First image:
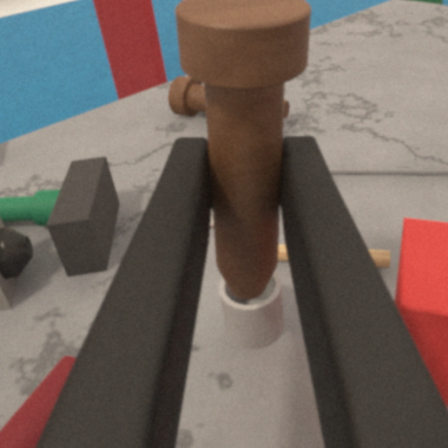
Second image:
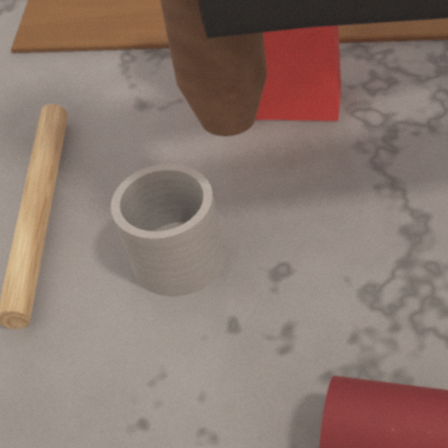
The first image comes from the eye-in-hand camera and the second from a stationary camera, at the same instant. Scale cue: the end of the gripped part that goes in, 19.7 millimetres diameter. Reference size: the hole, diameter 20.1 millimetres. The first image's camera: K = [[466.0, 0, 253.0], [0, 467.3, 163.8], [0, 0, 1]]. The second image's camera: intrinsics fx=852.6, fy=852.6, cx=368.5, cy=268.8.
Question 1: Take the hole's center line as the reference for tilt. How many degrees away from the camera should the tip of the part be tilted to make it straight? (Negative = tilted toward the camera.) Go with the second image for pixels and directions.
5°
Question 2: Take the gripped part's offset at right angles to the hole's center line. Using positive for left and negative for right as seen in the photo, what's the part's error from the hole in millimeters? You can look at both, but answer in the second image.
-19 mm
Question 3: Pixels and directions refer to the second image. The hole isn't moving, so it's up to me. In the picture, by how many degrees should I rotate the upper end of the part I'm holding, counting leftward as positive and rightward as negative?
2°
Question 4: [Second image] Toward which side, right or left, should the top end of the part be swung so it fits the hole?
left
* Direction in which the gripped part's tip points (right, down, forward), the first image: [0.00, 0.83, 0.56]
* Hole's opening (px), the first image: (249, 284)
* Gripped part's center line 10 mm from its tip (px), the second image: (222, 82)
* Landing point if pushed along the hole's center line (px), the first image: (252, 325)
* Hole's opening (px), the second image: (161, 199)
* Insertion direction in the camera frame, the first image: [0.08, 0.84, 0.53]
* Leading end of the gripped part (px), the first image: (247, 284)
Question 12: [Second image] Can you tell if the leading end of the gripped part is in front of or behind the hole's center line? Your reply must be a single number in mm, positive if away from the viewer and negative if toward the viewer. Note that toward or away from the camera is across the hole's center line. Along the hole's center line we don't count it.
1
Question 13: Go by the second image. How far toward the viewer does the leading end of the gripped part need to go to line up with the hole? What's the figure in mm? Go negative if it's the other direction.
1
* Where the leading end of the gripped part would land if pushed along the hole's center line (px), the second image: (239, 181)
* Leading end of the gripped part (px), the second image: (228, 119)
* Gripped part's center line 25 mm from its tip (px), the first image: (246, 227)
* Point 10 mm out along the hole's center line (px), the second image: (153, 170)
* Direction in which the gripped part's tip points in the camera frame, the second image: [0.00, 0.68, 0.73]
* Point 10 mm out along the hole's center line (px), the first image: (247, 265)
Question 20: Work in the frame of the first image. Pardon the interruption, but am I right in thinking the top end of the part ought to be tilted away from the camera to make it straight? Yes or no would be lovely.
Yes
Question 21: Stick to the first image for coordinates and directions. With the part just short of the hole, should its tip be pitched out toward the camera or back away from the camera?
Out toward the camera
